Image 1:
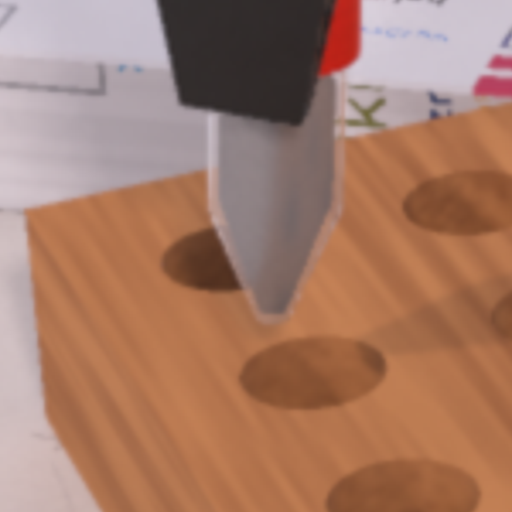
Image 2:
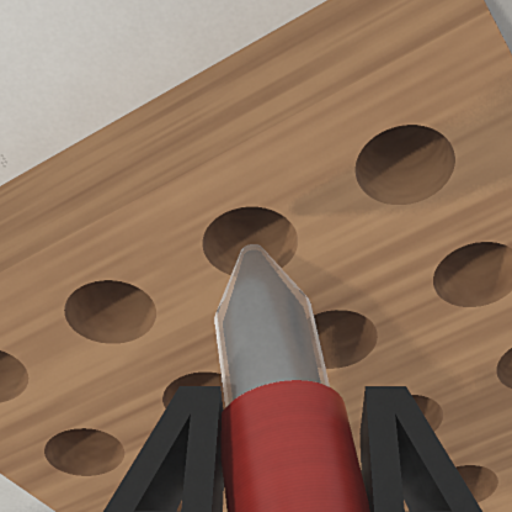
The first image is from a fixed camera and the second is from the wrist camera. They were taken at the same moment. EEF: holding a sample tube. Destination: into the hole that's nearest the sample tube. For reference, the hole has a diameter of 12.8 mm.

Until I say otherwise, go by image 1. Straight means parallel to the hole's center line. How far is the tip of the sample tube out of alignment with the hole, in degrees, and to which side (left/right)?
5 degrees, left
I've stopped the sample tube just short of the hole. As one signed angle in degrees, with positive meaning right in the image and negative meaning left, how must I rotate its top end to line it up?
-5°
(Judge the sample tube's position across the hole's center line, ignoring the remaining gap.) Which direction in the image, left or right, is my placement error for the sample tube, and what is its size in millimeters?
Left, 3.1 mm
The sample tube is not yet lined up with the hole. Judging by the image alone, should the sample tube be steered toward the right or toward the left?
Toward the right
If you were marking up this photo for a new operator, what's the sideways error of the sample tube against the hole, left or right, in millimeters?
Left, 3.1 mm
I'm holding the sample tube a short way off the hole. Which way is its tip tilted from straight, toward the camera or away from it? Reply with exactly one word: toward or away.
toward
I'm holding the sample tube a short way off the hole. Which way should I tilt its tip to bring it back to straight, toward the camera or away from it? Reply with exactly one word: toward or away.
away
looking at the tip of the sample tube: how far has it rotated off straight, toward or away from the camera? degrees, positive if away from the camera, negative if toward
-4°
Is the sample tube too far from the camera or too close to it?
Too far from the camera, by 1.0 mm.
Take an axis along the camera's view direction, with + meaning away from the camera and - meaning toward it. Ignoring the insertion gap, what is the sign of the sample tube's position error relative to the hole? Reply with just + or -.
+
